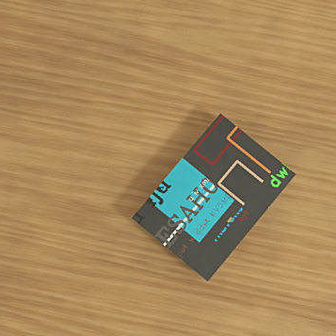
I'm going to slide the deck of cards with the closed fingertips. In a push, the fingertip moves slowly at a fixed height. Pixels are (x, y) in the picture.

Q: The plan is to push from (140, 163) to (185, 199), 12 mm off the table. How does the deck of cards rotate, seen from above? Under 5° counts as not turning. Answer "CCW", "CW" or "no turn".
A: CCW
